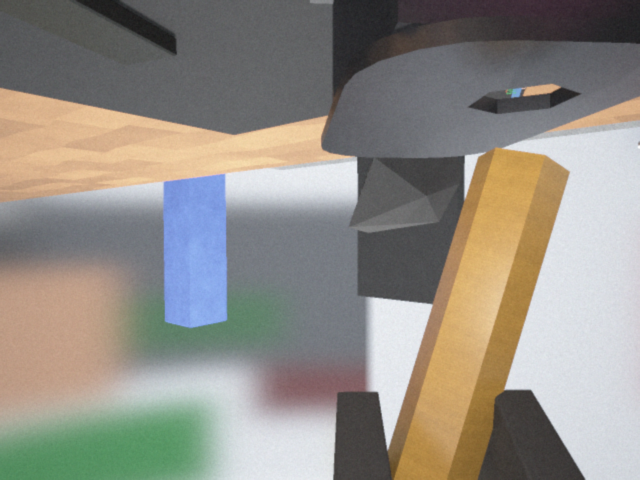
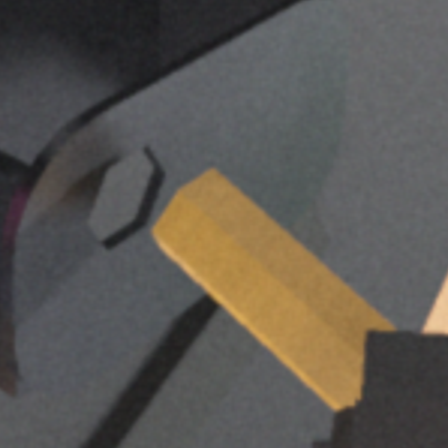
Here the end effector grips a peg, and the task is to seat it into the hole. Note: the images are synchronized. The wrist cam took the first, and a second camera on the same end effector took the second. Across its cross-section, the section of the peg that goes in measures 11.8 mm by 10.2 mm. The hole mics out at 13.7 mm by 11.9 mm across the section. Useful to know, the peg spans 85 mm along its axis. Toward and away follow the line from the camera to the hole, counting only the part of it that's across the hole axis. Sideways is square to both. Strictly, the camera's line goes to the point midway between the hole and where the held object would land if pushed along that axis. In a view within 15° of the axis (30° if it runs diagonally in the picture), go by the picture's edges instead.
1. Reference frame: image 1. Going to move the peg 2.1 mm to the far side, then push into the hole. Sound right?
Not yet. That move goes the wrong way. Tilt the peg's tail end 15° right and 10° to the far side, pivoting on its tip. Roll it 2° clockwise, as seen from its tail end. Move the peg 2.1 mm to the near side. Then slide it straight in.
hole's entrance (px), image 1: x=521, y=100
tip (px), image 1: x=522, y=163
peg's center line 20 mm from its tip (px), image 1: x=479, y=304
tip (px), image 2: x=186, y=207
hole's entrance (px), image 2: x=128, y=198
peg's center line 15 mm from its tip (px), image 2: x=274, y=287
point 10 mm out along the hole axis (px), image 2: x=189, y=228
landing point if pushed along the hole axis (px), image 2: x=138, y=183
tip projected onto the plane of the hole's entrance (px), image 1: x=522, y=104

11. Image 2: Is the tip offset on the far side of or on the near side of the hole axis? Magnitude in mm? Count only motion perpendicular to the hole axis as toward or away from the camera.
0.6 mm to the far side
